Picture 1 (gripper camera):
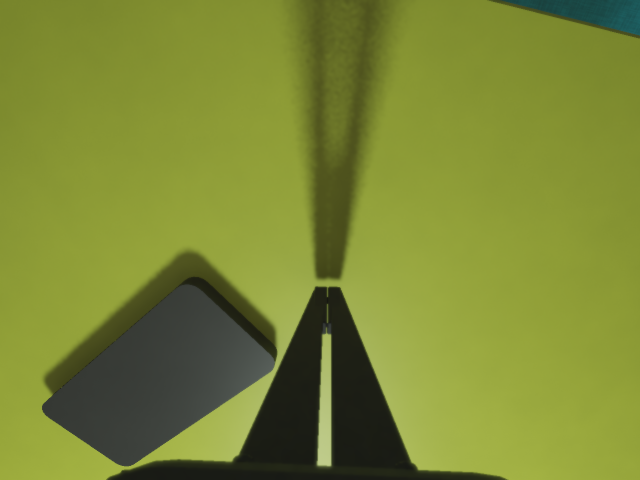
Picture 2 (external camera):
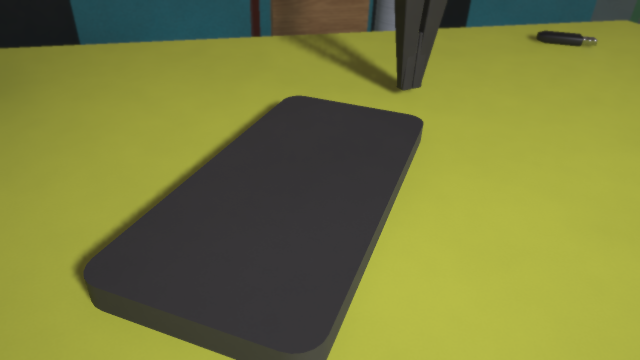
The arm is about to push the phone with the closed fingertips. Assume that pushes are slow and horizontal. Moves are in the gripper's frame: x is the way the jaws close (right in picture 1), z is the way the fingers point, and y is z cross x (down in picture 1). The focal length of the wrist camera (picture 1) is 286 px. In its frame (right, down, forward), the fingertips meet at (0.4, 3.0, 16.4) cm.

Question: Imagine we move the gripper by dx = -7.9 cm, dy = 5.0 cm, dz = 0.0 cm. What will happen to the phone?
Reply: It slides along with almost no turn.
